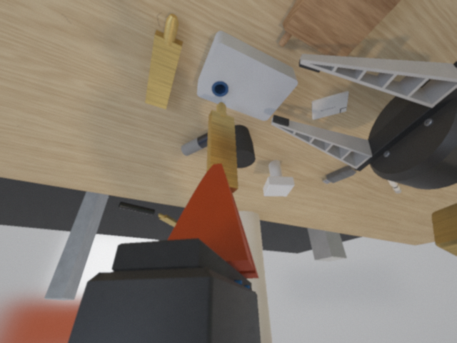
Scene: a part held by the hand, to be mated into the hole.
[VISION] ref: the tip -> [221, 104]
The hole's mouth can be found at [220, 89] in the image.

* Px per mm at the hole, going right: 1.2
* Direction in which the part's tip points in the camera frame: [-0.03, -0.84, 0.54]
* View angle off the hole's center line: 36.0°
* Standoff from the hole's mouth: 6.8 mm
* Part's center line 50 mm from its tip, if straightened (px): [221, 152]
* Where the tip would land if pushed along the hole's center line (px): [221, 98]

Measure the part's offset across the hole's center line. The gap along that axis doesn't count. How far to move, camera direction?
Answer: 8.6 mm toward the camera.

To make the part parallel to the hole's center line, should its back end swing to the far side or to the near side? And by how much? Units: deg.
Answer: Far side, 0.2°

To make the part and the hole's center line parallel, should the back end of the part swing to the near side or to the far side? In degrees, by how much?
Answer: Far side, 0.2°
